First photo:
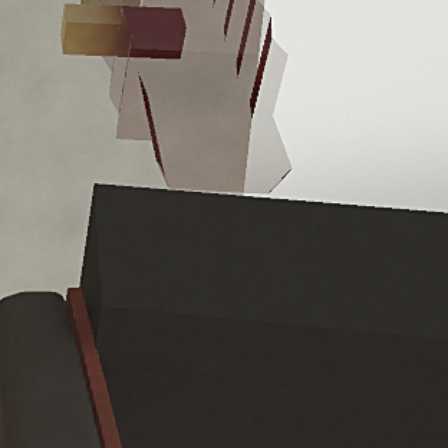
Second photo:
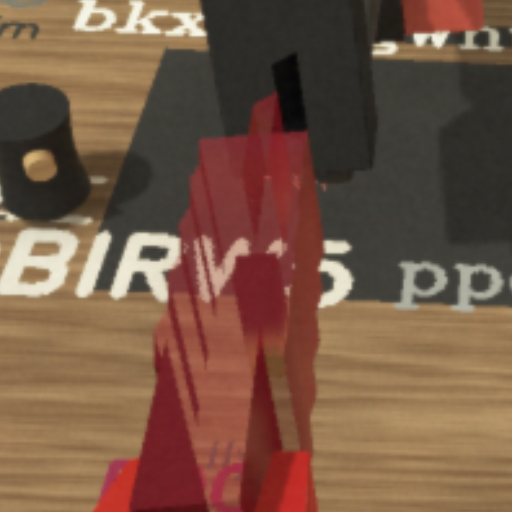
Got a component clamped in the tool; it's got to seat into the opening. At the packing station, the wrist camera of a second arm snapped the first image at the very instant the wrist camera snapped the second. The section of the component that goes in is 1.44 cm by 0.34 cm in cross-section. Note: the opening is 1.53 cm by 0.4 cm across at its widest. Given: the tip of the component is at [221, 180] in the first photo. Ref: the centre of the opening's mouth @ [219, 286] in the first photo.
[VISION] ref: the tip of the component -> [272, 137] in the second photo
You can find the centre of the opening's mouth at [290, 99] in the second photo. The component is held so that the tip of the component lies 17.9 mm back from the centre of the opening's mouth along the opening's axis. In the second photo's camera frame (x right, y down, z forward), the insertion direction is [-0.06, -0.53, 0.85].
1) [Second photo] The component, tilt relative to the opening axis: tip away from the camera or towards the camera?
Towards

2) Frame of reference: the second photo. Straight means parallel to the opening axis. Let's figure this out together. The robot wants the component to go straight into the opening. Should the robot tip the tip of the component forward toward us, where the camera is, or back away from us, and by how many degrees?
Back away from us, 2 degrees.

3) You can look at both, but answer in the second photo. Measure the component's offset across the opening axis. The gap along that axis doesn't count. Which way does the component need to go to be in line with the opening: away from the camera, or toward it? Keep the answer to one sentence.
It needs to go away from the camera.

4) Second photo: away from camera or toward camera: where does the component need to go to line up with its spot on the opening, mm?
away from camera, 2.4 mm

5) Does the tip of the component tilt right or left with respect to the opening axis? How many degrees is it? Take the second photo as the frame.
3° left
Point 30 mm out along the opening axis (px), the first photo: [185, 117]
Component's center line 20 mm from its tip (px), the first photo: [193, 79]
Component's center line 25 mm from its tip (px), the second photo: [258, 237]
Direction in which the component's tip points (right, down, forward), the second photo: [-0.11, -0.56, 0.82]
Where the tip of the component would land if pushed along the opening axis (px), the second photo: [286, 83]
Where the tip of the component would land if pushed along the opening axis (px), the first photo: [247, 290]
